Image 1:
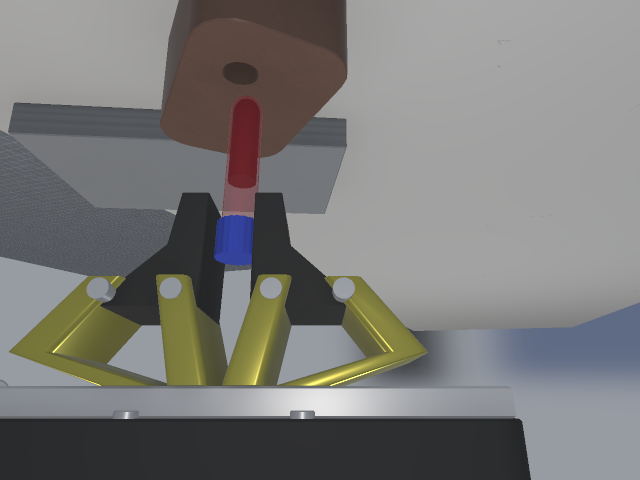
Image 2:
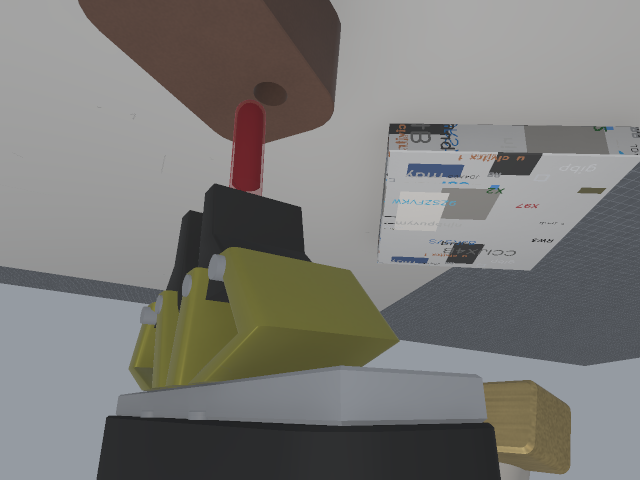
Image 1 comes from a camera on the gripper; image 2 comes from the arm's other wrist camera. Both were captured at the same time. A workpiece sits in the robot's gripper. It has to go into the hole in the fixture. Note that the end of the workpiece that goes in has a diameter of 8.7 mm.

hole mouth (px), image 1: [240, 73]
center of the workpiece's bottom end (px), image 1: [247, 99]
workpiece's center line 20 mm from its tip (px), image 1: [243, 160]
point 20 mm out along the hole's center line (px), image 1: [237, 139]
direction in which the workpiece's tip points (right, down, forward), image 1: [0.00, -0.93, 0.36]
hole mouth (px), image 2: [270, 94]
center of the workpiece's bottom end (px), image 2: [251, 103]
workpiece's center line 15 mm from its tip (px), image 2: [248, 148]
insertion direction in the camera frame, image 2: [0.08, -0.91, 0.41]
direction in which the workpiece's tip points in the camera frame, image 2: [0.00, -0.93, 0.36]
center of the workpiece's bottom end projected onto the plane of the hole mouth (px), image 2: [253, 89]
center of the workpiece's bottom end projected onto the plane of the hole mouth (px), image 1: [248, 84]
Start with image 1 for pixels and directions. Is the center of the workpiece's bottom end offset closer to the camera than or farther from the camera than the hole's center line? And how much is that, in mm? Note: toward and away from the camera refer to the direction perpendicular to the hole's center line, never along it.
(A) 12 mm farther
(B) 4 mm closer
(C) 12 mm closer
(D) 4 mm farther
D
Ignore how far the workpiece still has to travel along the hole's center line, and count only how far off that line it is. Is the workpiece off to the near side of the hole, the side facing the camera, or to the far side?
far
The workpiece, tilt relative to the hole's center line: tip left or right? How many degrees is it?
1° right
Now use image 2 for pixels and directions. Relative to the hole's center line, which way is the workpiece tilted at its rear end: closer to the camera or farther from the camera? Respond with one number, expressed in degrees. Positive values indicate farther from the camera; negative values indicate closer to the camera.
2
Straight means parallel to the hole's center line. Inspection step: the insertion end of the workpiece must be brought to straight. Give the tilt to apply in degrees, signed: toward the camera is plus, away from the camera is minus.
-2°
